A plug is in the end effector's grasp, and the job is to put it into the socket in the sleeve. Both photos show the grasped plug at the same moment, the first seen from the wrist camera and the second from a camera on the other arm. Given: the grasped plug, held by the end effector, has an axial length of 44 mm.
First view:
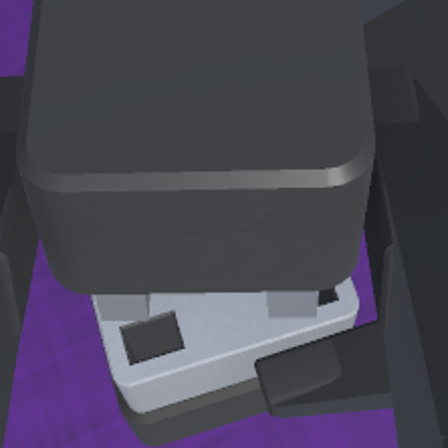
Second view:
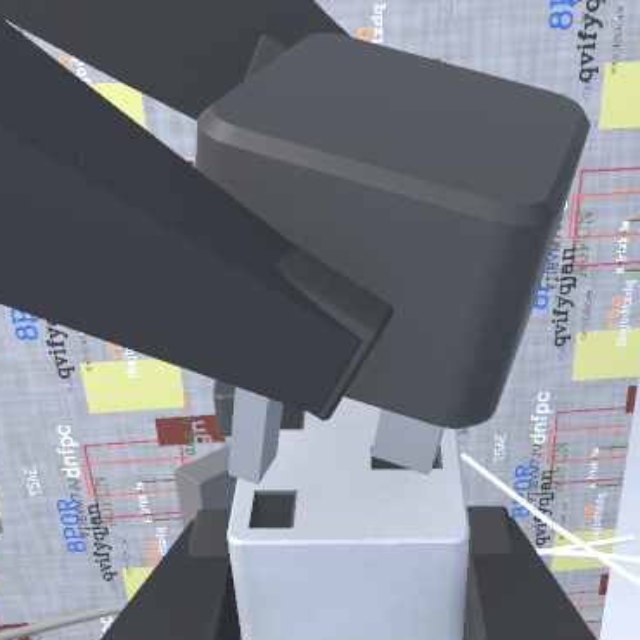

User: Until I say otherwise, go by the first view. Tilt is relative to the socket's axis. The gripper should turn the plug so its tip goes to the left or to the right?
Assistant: So the tip goes to the right.
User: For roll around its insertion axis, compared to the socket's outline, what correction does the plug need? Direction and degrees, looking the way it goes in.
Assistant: Counterclockwise 16°
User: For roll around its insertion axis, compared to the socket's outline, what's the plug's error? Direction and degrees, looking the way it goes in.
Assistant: Clockwise 16°
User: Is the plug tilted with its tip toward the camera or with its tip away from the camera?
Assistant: It's tilted 11° with its tip toward the camera.
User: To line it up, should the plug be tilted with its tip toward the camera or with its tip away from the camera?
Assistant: Tilt it 11° with its tip away from the camera.
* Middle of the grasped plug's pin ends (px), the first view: x=208, y=244
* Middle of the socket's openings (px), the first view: x=209, y=249
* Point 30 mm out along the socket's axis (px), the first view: x=198, y=170
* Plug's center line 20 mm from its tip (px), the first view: x=203, y=165
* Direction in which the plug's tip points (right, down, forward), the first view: [0.03, 0.60, 0.80]
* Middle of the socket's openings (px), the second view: x=350, y=457
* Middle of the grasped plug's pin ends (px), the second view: x=349, y=442
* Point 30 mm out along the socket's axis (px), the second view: x=342, y=243
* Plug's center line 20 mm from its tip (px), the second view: x=374, y=310
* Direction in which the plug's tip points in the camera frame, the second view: [-0.16, 0.72, 0.67]
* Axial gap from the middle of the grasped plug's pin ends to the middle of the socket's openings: 2.5 mm
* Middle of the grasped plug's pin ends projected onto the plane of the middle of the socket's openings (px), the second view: x=350, y=458
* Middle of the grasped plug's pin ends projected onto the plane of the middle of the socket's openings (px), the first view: x=209, y=249
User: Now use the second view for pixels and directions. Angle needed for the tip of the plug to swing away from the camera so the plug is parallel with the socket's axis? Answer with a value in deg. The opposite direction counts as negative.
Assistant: -4
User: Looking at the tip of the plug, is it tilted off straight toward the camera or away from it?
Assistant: Away
